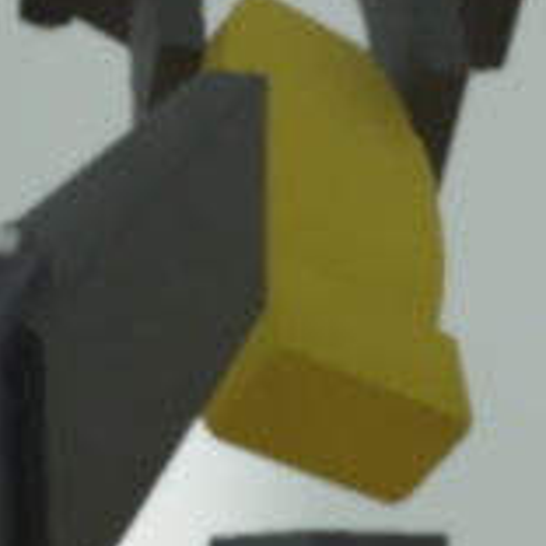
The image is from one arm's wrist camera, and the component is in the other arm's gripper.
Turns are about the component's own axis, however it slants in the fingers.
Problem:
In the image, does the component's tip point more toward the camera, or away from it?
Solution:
toward
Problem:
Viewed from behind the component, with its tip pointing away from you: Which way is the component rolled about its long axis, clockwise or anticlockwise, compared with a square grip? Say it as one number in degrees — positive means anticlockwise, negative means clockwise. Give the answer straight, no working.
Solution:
26
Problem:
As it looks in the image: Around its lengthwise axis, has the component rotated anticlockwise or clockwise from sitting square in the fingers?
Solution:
clockwise
